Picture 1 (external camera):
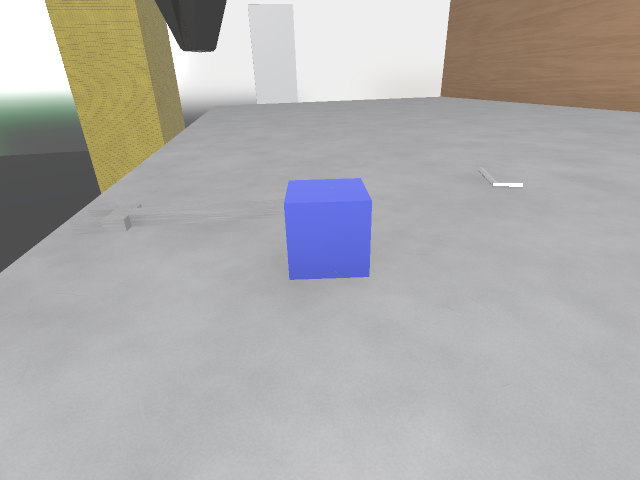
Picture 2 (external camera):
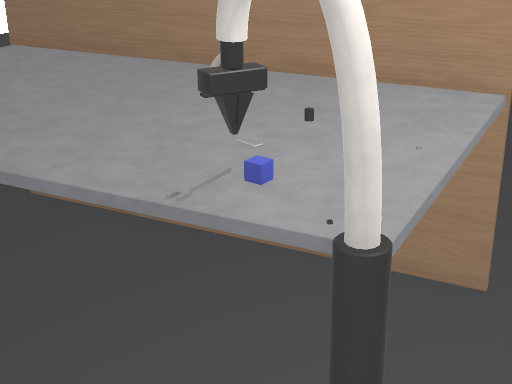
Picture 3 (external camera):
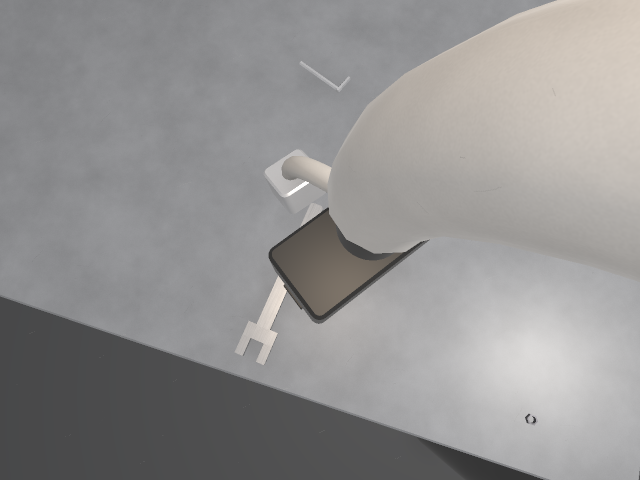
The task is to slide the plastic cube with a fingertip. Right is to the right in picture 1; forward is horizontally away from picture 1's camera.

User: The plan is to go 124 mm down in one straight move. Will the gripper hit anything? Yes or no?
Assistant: Yes
